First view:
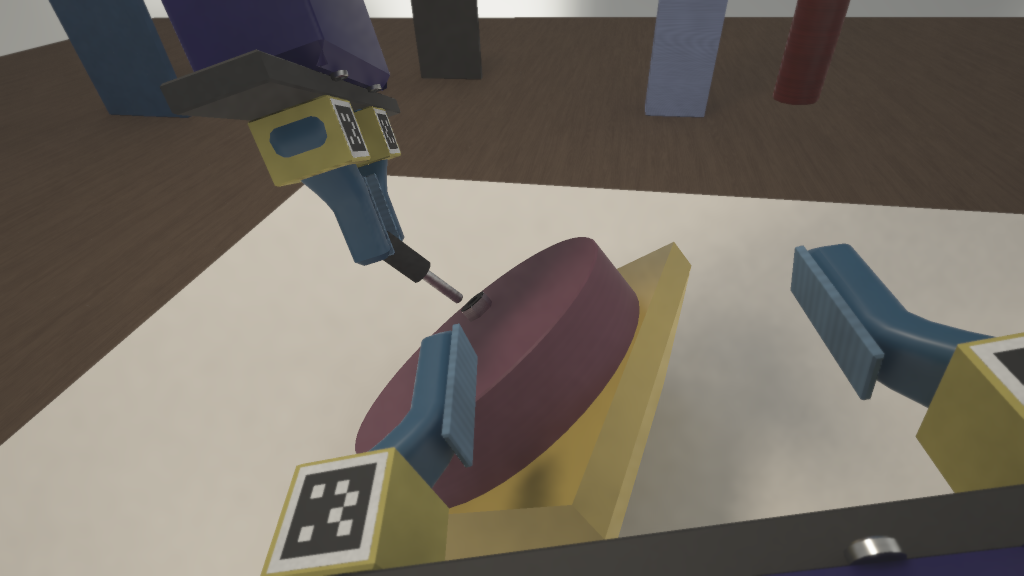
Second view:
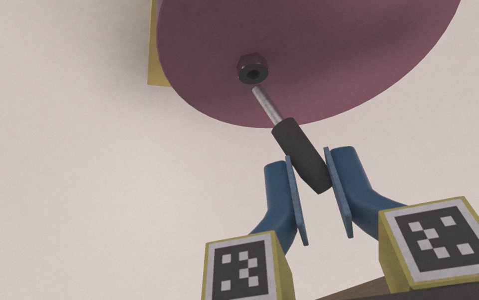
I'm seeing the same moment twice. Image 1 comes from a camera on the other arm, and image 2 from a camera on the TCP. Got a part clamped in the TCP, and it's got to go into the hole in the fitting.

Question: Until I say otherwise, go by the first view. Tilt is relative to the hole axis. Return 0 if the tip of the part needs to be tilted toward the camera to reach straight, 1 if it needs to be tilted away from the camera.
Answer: 0
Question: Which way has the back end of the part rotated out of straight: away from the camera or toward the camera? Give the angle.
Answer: Toward the camera, 18°
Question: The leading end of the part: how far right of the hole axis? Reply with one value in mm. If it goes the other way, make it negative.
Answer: -3
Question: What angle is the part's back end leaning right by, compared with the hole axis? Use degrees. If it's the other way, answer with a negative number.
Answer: -11
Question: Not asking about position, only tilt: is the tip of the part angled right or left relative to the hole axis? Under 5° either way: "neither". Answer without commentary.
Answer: Right
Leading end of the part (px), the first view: (460, 299)
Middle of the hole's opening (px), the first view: (472, 301)
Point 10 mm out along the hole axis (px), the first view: (454, 280)
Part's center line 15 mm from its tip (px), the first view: (428, 276)
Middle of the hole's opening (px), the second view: (253, 74)
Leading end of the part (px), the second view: (256, 87)
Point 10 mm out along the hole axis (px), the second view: (257, 97)
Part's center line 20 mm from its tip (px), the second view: (285, 130)
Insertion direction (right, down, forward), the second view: [-0.12, -0.89, 0.45]
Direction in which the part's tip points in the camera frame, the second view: [-0.47, -0.79, 0.39]
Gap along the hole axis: 3 mm
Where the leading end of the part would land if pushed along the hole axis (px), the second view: (254, 80)
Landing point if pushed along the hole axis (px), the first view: (466, 306)
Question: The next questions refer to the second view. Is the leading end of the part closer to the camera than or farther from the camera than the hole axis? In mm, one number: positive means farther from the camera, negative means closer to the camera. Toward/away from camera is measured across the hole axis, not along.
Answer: 3
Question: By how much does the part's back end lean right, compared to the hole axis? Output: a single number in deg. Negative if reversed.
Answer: 20
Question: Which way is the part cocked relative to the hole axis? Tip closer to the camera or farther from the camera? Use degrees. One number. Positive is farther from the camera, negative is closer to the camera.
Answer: -4
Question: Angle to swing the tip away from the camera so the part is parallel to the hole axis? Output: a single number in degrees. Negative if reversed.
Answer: 4
